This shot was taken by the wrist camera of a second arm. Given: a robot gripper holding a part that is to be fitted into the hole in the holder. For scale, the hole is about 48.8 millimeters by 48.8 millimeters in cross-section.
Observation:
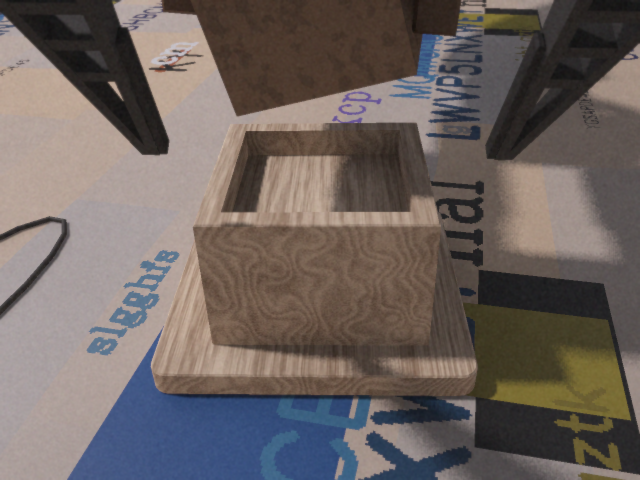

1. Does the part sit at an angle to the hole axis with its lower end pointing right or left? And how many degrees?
15.7 deg right

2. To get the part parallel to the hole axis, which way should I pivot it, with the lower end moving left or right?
left

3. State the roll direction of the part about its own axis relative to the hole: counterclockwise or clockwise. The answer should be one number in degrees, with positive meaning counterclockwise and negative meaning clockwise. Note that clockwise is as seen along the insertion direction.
-8.4

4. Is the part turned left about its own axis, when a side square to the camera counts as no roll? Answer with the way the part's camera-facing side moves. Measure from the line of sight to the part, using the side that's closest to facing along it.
yes

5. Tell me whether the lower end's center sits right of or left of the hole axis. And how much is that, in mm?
5 mm right

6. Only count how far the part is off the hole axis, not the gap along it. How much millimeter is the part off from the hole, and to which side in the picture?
5 mm to the right

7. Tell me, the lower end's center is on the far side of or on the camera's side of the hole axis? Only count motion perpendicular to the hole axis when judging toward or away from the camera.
far side

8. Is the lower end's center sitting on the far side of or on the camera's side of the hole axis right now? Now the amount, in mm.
10 mm to the far side

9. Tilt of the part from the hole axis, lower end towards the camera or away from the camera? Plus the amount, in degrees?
2.4 deg towards

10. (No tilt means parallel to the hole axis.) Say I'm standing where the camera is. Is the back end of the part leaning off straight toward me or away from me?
Away
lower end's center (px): (337,64)
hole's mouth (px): (319,166)
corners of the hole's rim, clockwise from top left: (245,131), (399,129), (414,211), (220,212)
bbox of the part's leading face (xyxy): [236, 19, 425, 117]
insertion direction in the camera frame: [0.02, 0.82, 0.57]
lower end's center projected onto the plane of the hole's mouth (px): (338,151)
